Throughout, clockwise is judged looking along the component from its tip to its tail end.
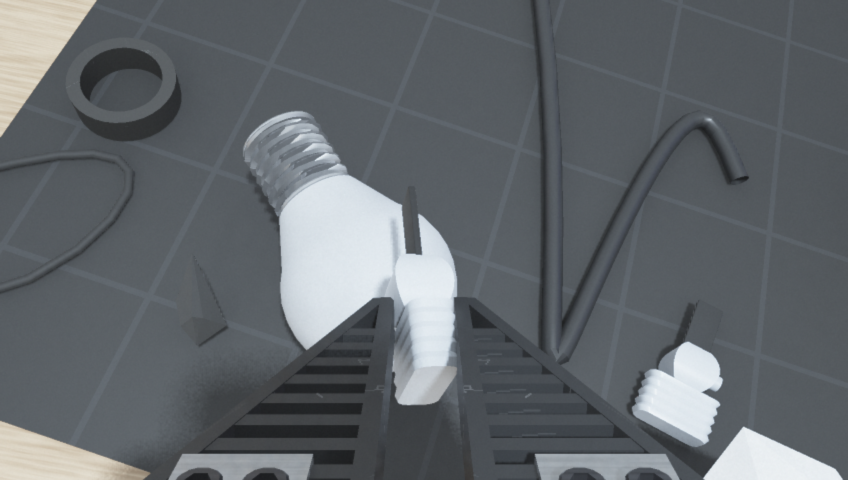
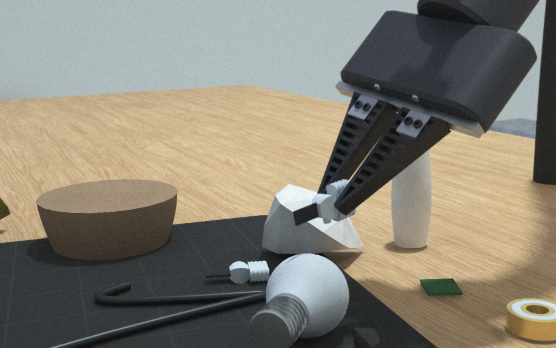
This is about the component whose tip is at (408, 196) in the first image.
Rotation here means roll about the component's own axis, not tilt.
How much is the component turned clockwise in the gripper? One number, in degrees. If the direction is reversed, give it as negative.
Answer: -12
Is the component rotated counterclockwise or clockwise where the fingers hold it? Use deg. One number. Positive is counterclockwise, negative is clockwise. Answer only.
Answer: 12
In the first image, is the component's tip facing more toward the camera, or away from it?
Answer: away
